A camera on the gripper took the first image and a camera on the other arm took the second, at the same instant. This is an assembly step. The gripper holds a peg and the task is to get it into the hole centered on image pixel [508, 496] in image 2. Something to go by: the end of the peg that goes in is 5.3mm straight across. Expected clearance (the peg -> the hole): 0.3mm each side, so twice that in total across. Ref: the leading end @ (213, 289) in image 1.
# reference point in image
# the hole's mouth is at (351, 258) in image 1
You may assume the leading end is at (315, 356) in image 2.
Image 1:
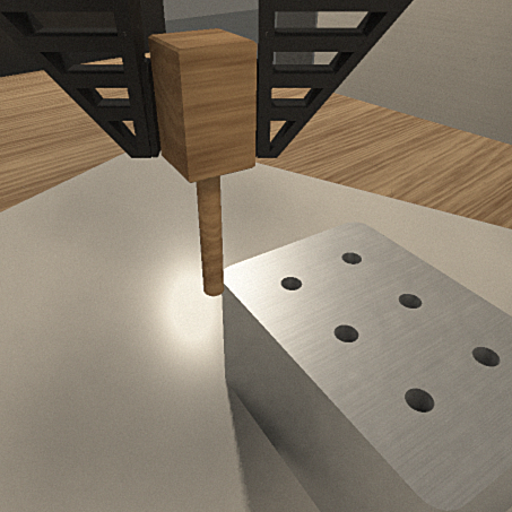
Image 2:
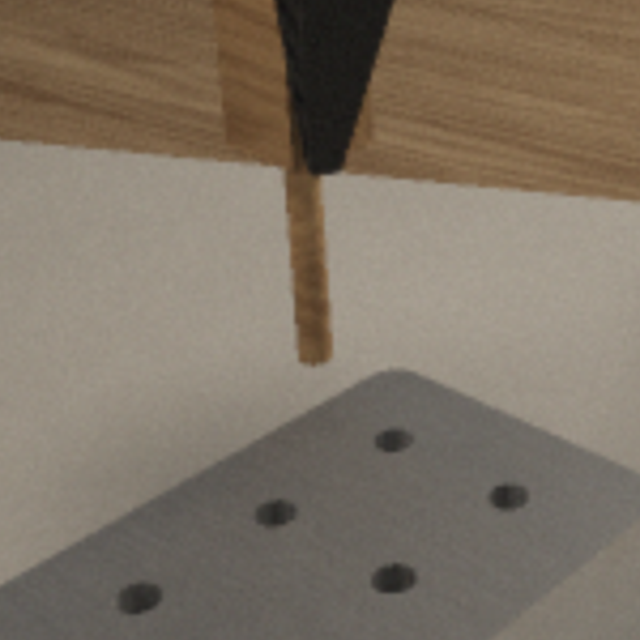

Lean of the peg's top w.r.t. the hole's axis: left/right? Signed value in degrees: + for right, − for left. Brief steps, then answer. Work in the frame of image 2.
Leading end at (315, 356)
30 mm back along its center line: (302, 177)
If it were straight, that would be at (302, 177)
The difference has a component of 0.0 px left
At about 7.04 px/mm, that's 0.0 / 7.04 = 0.0 mm
Its top leans asin(0.0 / 30) = 0° that way
Final answer: 0

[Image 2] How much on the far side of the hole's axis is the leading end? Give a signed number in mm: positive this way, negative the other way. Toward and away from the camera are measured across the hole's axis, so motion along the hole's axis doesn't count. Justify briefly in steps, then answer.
Image 2: leading end at (315, 356), hole at (508, 496)
Image 1: leading end at (213, 289), hole at (351, 258)
Let g be the gap along the axis, d the offset away from image 2's camera, and s the offset to the right in image 2
s ≈ -26.6 mm
In image 2 it looks 21.9 mm out along the axis: 0.81 g + 0.58 d + 0.04 s = 21.9
In image 1 it looks -32.4 mm across the axis (right is positive): -1.0 d - 0.07 s = -32.4
Solving: g = 3.8 mm, d = 34.3 mm
Final answer: 34.3

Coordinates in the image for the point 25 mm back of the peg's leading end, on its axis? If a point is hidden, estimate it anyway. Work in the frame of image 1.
(209, 204)

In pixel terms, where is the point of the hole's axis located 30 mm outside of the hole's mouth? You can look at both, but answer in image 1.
(367, 163)

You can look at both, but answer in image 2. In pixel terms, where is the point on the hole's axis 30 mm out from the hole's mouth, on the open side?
(505, 303)

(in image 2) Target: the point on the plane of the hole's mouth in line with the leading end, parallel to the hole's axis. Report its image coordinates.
(317, 378)

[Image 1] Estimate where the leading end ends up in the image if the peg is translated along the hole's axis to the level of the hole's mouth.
(214, 300)
